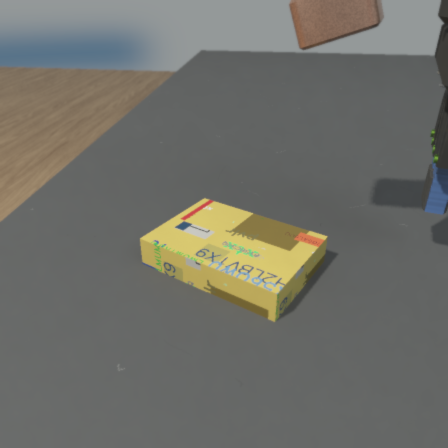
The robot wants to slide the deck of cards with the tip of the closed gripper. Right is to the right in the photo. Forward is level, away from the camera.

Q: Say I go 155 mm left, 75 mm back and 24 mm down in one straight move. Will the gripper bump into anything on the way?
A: Yes
